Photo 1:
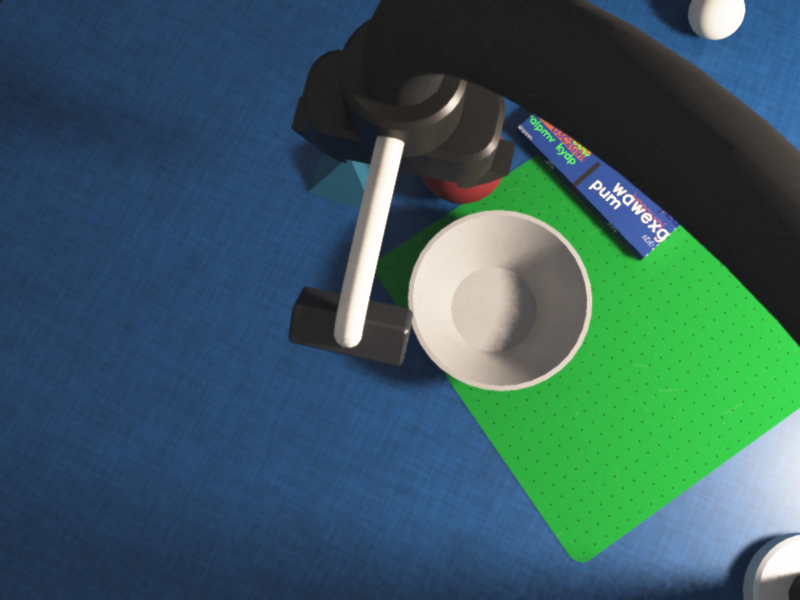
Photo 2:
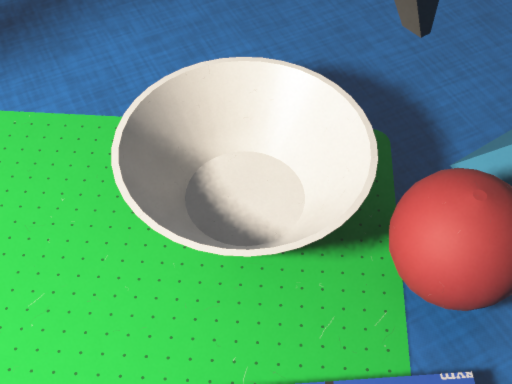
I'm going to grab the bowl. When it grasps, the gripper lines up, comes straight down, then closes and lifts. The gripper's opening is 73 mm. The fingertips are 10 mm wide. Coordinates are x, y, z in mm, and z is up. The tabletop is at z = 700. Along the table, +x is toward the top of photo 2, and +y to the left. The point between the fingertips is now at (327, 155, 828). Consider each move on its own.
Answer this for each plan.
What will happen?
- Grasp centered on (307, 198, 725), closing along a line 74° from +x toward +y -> A finger hits the ball on the way in.
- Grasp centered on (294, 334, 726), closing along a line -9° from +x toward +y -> The fingers miss it, and close on air.
